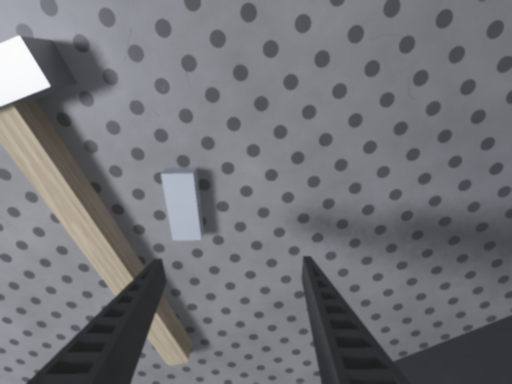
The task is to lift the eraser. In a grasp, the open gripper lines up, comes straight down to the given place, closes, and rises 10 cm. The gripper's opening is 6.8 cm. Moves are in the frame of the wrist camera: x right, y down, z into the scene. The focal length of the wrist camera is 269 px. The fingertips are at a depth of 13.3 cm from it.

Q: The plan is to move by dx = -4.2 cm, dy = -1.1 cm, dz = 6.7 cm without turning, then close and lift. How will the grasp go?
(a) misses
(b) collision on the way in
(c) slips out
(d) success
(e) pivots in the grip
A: d

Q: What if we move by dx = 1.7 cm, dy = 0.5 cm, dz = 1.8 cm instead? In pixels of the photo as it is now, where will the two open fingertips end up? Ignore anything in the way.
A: (205, 269) and (326, 267)

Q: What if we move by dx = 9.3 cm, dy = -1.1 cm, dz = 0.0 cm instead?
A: (352, 247) and (490, 244)

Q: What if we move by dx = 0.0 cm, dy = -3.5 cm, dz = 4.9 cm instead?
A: (189, 196) and (289, 194)
